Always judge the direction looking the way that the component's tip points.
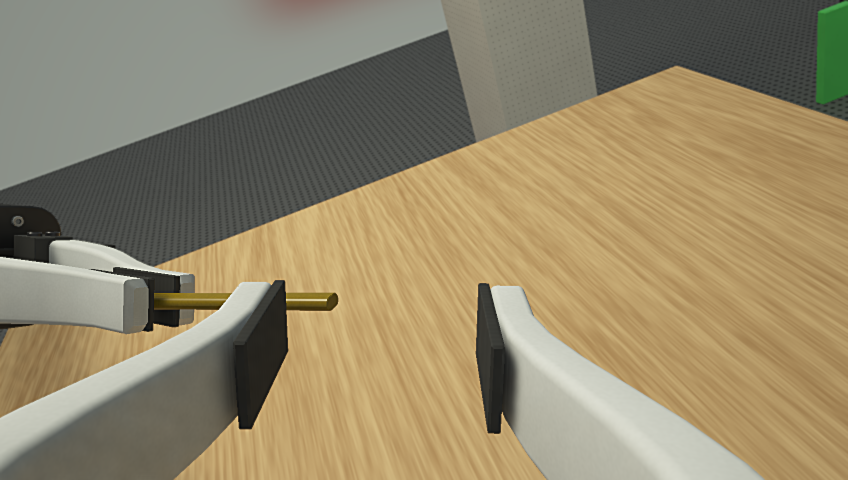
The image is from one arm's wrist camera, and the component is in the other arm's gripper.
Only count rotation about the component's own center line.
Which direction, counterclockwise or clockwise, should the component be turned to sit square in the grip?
Counterclockwise
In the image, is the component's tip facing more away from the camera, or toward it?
Toward
